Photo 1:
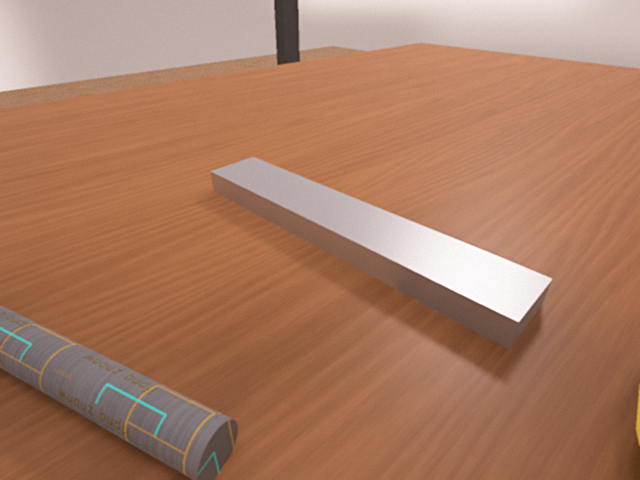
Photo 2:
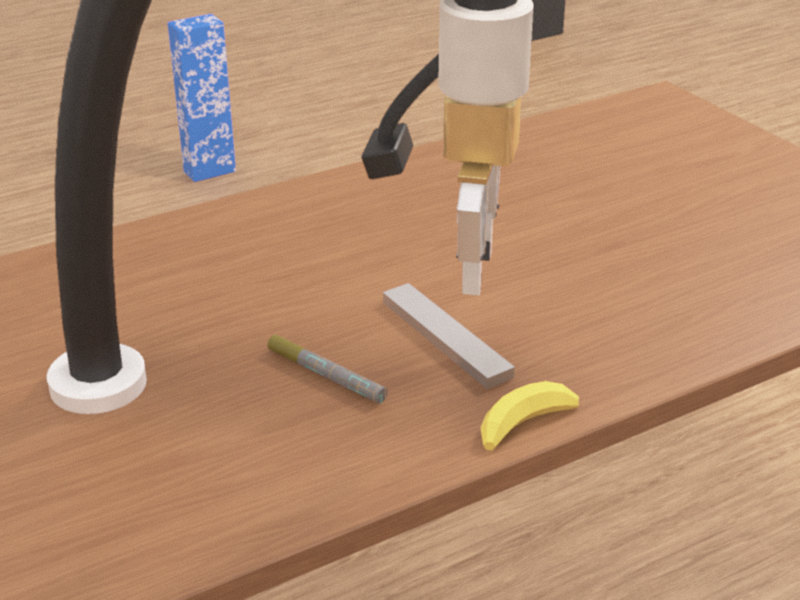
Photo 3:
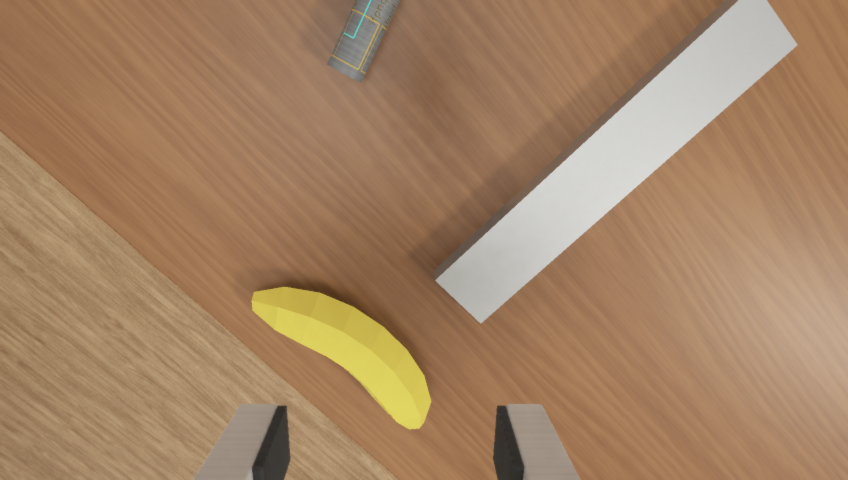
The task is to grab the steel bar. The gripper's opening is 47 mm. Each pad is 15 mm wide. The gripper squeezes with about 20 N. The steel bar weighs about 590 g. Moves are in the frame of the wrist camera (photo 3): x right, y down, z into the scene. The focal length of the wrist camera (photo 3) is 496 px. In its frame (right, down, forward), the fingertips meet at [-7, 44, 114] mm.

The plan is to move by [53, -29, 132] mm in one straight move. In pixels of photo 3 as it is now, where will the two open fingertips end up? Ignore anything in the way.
[468, 269] and [563, 269]

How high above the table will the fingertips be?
2 mm

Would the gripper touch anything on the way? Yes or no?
Yes
